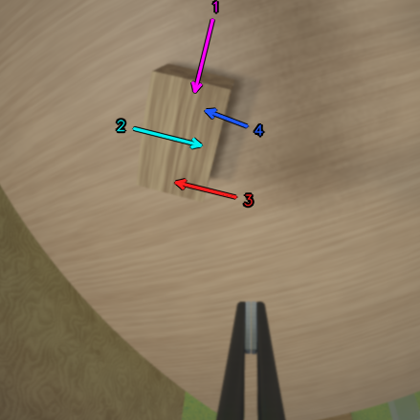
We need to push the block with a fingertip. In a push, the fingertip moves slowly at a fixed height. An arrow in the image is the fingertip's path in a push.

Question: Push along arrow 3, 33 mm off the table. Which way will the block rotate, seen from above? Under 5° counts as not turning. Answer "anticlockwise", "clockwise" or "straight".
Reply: clockwise
